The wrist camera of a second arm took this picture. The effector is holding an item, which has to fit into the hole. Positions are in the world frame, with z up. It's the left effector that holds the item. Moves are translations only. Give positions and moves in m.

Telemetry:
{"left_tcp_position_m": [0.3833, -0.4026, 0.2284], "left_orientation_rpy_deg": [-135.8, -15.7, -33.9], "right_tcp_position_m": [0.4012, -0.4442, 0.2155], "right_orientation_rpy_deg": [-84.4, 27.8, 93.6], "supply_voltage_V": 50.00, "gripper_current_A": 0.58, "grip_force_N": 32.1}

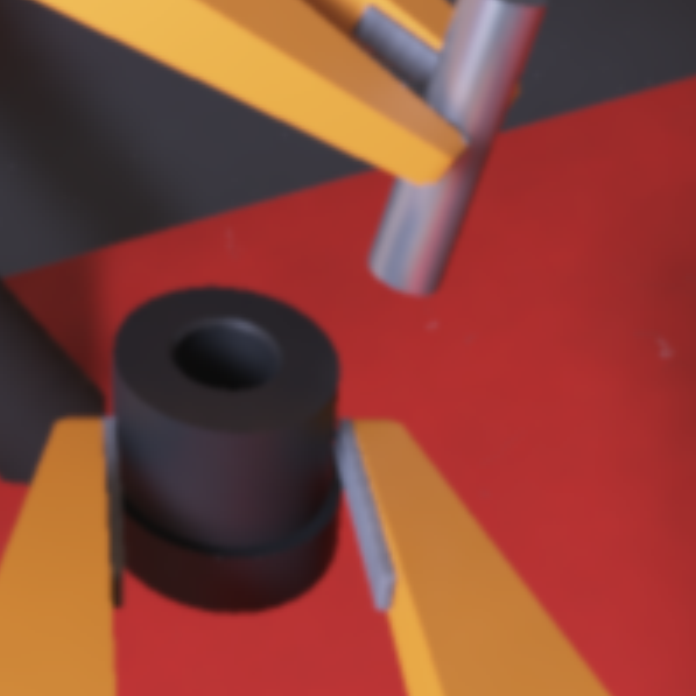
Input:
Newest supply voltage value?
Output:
50.00 V

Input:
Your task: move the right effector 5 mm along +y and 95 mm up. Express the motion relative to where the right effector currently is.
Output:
[0.0000, 0.0050, 0.0950]
